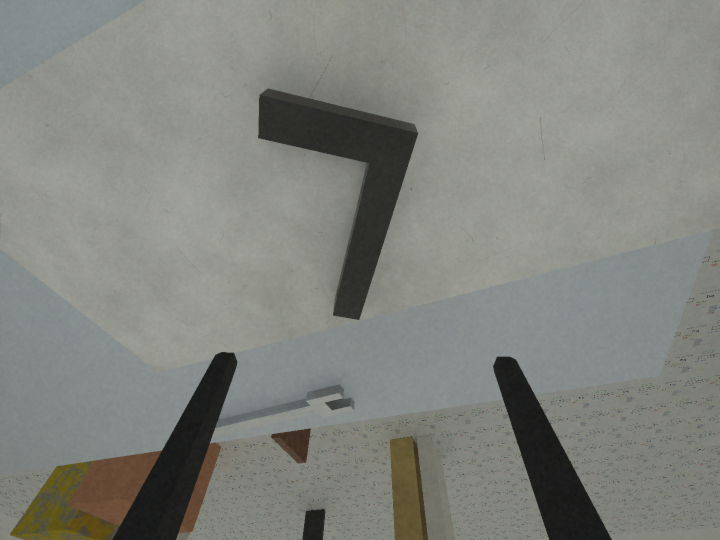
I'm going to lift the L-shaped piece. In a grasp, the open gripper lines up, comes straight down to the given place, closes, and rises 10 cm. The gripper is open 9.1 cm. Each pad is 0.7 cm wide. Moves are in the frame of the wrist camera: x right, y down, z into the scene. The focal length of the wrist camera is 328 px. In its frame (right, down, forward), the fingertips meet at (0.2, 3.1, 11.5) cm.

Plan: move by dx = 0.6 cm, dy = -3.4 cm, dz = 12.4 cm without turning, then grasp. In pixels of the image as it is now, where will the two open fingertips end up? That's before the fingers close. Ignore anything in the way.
(308, 265) and (433, 267)

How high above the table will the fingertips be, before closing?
0.8 cm

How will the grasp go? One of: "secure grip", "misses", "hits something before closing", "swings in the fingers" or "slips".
secure grip
